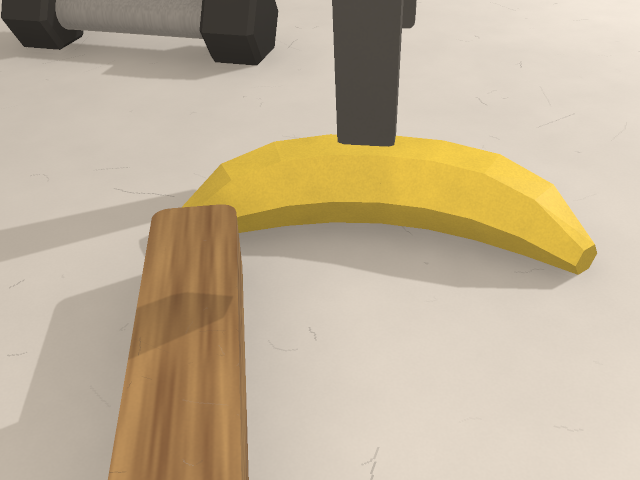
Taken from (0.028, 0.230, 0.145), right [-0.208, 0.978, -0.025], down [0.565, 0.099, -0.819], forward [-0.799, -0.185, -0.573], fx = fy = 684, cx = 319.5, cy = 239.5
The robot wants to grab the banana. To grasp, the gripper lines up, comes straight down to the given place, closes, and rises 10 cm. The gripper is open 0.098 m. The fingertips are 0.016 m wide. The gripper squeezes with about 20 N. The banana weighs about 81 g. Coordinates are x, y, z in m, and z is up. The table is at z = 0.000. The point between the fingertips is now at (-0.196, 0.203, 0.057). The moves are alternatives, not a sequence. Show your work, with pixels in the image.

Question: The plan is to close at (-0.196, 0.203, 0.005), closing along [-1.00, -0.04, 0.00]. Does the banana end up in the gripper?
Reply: Open fingertips: (365, 280) and (390, 144)
Their height above the table: 0.005 m
Way in: clear.
The fingers overlap it by 0.024 m from their tips.
Width at the pads: 0.033 m
Once gripped, the pads press on it head-on.
Weight: about 81 g
Center of mass: (381, 190), 0.007 m horizontally from the middle of where it's gripped
The pads can hold that.
Answer: Yes.

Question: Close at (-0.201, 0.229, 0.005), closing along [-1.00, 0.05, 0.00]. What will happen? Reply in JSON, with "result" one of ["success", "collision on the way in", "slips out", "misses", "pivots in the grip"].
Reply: Open fingertips: (432, 278) and (461, 145)
Their height above the table: 0.005 m
Way in: clear.
The fingers overlap it by 0.024 m from their tips.
Width at the pads: 0.034 m
Once gripped, the pads press on it head-on.
Weight: about 81 g
Center of mass: (381, 190), 0.023 m horizontally from the middle of where it's gripped
The pads can hold that.
Answer: {"result": "success"}

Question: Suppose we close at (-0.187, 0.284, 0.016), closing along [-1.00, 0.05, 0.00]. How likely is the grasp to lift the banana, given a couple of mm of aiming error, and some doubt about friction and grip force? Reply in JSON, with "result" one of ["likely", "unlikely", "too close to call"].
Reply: Open fingertips: (621, 297) and (600, 145)
Their height above the table: 0.016 m
Way in: clear.
Between the pads: nothing. They close 0.003 m short of it.
Answer: {"result": "unlikely"}

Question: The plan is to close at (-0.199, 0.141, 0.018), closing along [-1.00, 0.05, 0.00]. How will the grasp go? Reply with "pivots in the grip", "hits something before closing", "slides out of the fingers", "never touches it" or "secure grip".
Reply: Open fingertips: (173, 222) and (266, 106)
Their height above the table: 0.018 m
Way in: a finger hits the hammer at (159, 211).
Answer: hits something before closing

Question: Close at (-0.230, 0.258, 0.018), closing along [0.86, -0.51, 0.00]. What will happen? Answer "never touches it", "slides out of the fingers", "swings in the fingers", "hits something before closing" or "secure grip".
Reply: Open fingertips: (462, 191) and (585, 104)
Their height above the table: 0.018 m
Way in: a finger hits the banana at (442, 164).
Answer: hits something before closing
